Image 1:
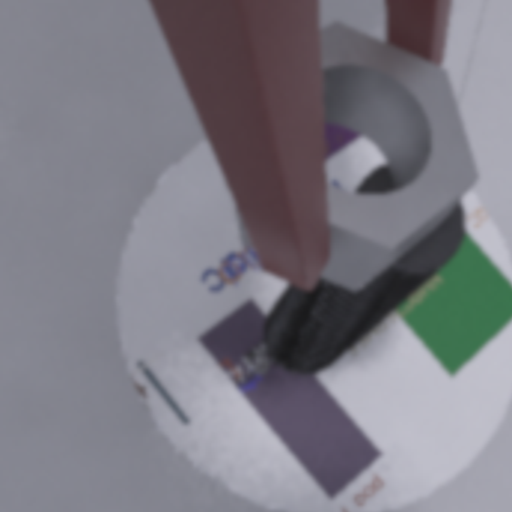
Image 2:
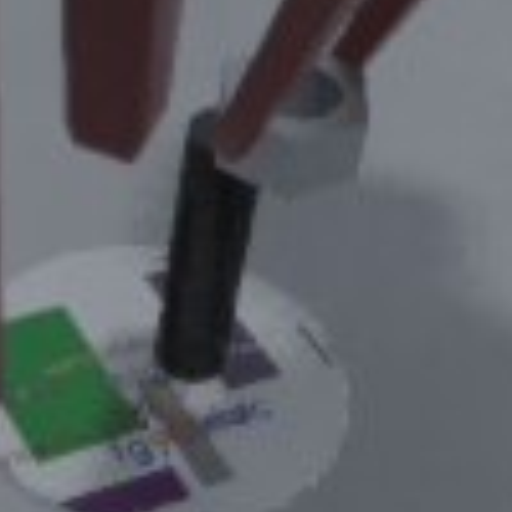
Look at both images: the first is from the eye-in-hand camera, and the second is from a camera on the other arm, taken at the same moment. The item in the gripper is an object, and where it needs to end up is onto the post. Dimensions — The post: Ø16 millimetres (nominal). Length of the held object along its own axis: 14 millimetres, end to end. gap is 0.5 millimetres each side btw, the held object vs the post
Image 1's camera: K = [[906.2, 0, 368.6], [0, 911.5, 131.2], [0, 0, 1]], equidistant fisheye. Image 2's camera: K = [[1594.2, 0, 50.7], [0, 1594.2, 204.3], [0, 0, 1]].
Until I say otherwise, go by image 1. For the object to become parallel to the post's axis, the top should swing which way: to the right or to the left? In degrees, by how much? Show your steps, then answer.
Lower end at (330, 181)
10 mm back along its center line: (353, 142)
If it were straight, that would be at (352, 146)
The difference has a component of 0.5 px to the right
At about 8.35 px/mm, that's 0.5 / 8.35 = 0.1 mm
Its top leans asin(0.1 / 10) = 1° that way, so its lower end points to the left
=> Left, 1°
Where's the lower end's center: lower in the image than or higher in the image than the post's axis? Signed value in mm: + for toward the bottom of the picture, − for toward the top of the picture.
-2.7
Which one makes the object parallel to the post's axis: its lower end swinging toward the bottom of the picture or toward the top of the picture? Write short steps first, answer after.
Lower end at (330, 181)
10 mm back along its center line: (353, 142)
If it were straight, that would be at (352, 146)
The difference has a component of 3.3 px toward the top of the picture
At about 7.68 px/mm, that's 3.3 / 7.68 = 0.4 mm
Its top leans asin(0.4 / 10) = 2° that way, so its lower end points toward the bottom of the picture
=> Up
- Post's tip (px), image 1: (412, 213)
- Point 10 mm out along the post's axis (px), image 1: (440, 181)
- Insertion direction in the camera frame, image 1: [-0.30, 0.45, 0.84]
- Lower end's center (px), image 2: (284, 147)
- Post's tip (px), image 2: (228, 129)
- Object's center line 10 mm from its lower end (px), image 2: (292, 105)
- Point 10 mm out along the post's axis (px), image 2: (236, 85)
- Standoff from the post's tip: 0.7 mm
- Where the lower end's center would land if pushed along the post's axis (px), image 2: (284, 150)
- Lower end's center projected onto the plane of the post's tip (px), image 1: (328, 183)
